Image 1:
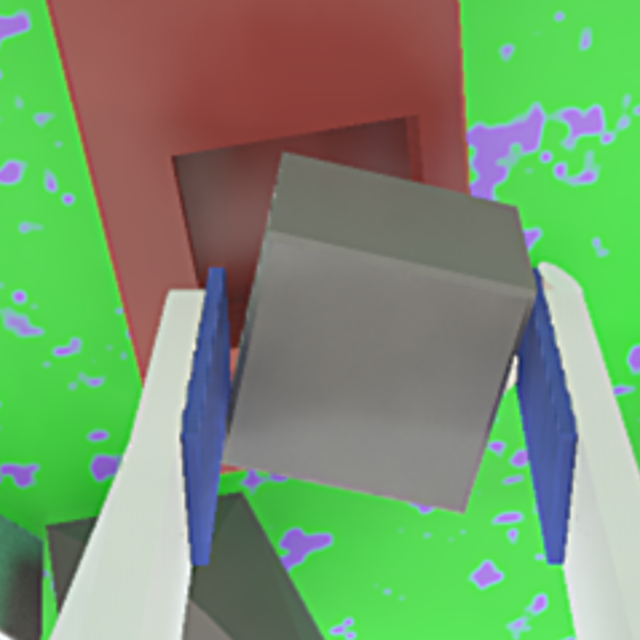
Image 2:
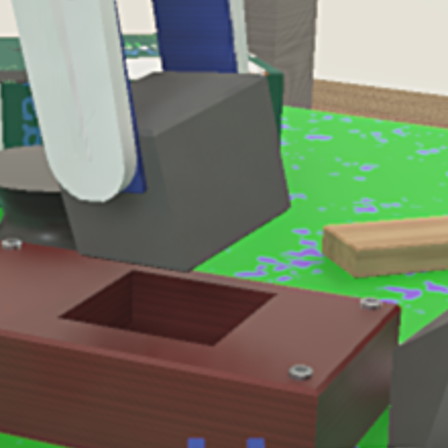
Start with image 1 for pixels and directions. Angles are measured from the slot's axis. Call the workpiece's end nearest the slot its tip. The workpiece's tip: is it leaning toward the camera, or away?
away
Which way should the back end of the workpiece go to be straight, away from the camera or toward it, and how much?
Away from the camera, 12 degrees.
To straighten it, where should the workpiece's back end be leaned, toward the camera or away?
It should be leaned away from the camera.
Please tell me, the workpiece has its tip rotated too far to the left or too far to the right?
Too far to the right.
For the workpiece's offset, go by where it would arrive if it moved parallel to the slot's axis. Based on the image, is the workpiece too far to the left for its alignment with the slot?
No
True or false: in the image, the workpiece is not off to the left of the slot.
True
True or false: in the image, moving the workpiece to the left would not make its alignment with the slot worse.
True
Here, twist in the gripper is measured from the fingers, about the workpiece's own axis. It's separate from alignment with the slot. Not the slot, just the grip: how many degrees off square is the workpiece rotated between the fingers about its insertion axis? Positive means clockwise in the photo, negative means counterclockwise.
13°
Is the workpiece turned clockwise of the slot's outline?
Yes.
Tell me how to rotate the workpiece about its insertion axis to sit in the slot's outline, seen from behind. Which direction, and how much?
Counterclockwise, 20 degrees
